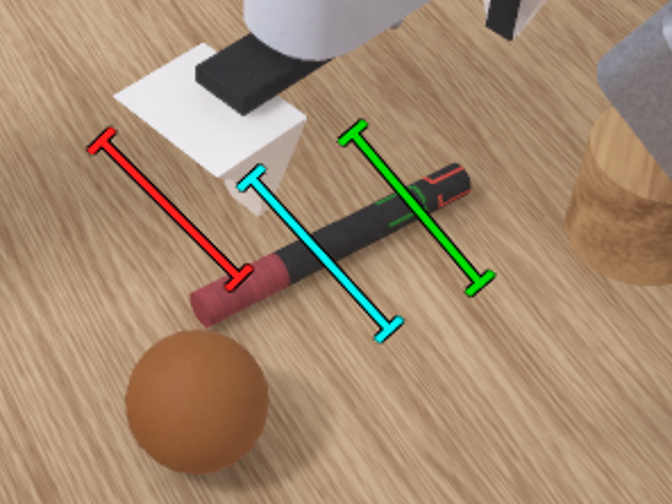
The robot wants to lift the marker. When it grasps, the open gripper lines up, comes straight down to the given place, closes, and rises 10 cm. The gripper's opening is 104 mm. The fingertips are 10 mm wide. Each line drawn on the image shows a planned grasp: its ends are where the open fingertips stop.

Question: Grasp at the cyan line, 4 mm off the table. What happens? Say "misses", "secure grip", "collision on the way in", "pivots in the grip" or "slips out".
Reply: secure grip
